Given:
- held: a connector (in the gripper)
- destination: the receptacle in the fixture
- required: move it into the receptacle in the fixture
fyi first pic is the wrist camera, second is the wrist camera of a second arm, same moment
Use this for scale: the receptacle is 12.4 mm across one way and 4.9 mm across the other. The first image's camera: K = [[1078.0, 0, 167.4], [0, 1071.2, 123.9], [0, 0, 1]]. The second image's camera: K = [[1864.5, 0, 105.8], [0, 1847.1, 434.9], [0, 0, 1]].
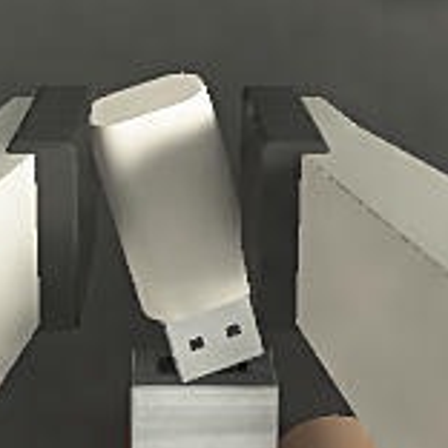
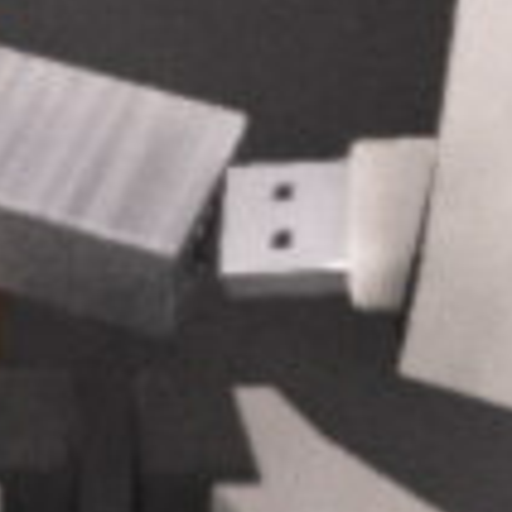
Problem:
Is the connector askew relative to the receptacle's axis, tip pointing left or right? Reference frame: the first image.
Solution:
right
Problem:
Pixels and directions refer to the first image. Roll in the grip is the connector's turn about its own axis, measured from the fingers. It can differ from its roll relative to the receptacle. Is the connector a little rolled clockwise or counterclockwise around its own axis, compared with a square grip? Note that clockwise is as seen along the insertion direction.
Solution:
counterclockwise
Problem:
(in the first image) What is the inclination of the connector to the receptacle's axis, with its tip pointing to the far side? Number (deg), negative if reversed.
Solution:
13
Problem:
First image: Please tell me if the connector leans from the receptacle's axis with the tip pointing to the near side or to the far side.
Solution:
far side
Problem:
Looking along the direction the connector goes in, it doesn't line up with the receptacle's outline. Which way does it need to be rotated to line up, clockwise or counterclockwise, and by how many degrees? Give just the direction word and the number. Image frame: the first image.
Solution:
clockwise 13
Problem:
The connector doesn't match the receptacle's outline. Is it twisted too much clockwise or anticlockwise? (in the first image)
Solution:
anticlockwise
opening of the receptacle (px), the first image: (203, 365)
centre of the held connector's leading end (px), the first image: (219, 359)
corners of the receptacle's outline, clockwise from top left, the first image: (159, 357), (245, 357), (248, 373), (159, 373)
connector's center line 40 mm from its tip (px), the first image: (147, 112)
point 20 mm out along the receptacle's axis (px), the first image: (204, 233)
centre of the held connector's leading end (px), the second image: (225, 232)
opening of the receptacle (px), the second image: (210, 228)
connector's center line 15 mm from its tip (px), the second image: (386, 224)
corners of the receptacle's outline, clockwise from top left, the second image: (233, 168), (229, 204), (187, 289), (190, 254)
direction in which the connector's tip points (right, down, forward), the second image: [-0.97, 0.02, 0.22]
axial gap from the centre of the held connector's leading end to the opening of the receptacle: 0.2 cm
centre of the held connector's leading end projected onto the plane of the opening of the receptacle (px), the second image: (204, 225)
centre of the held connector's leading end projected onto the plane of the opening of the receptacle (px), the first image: (219, 373)
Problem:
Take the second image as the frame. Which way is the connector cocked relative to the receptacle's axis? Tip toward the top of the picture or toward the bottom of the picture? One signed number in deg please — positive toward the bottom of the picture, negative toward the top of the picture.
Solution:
19
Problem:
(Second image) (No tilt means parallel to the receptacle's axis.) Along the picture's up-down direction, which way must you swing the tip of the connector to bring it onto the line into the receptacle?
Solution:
Upward
